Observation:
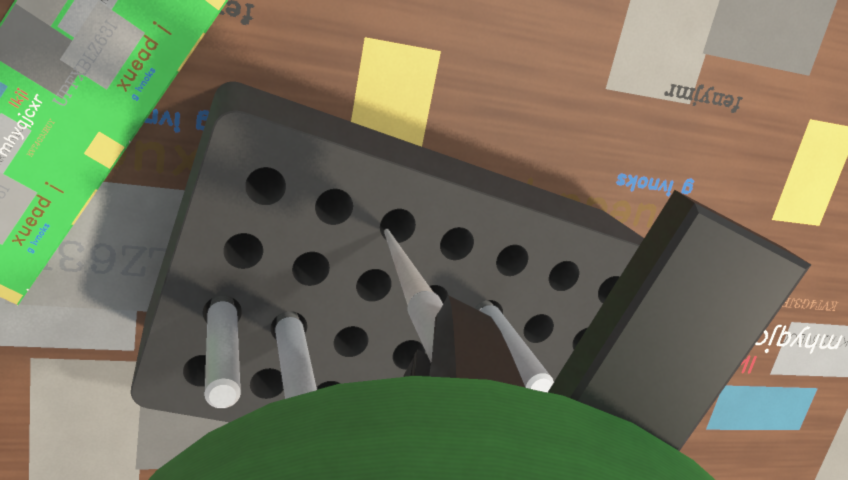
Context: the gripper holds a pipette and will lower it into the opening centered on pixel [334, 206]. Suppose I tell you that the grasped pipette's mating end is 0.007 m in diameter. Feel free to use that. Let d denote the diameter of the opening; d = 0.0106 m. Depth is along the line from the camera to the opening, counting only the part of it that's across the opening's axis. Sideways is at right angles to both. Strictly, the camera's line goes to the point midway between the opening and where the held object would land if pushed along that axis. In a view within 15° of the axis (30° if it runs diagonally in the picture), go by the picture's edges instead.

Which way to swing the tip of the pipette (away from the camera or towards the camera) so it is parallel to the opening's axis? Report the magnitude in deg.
1° away

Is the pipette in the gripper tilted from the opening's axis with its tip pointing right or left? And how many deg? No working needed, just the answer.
2° right

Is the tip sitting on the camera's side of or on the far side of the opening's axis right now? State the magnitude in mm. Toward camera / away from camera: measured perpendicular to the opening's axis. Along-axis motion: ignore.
13 mm to the far side

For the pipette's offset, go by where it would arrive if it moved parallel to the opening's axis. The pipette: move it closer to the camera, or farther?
Closer
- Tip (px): [386, 231]
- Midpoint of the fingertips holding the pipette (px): [446, 343]
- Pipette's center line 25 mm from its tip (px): [405, 269]
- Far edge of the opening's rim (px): [342, 222]
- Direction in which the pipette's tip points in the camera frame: [-0.24, -0.40, 0.88]
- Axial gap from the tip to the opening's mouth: 1 mm
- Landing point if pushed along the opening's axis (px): [385, 230]
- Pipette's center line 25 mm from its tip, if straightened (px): [407, 266]
